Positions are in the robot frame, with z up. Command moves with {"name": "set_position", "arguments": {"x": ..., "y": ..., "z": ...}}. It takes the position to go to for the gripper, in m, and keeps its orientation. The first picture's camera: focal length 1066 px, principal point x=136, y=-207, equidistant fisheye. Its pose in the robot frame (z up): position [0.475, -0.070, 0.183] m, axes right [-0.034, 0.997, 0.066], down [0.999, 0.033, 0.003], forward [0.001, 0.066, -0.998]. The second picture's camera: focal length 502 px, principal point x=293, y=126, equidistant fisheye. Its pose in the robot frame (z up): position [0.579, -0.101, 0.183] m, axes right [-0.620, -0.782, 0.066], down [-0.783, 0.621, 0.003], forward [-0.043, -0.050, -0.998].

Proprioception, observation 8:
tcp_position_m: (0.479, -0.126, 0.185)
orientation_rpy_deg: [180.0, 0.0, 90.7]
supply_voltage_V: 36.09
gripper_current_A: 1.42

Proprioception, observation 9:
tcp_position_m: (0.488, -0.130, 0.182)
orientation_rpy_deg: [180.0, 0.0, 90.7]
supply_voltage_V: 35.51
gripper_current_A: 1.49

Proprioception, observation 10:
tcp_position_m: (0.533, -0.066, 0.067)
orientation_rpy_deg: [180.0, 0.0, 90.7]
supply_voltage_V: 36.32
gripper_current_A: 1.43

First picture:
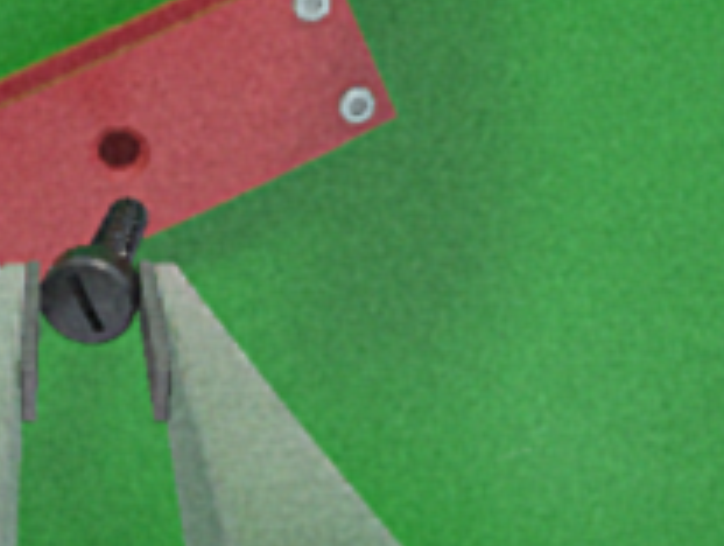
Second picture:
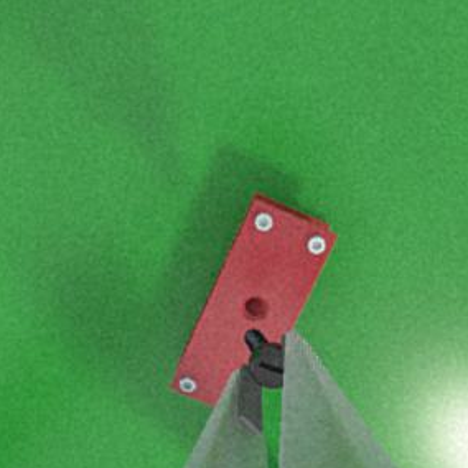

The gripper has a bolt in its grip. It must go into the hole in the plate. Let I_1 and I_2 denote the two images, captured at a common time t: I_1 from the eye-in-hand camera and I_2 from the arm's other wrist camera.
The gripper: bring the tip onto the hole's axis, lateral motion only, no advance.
{"name": "set_position", "arguments": {"x": 0.533, "y": -0.066, "z": 0.067}}

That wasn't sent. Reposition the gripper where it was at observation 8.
{"name": "set_position", "arguments": {"x": 0.479, "y": -0.126, "z": 0.185}}

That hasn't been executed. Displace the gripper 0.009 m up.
{"name": "set_position", "arguments": {"x": 0.533, "y": -0.066, "z": 0.076}}
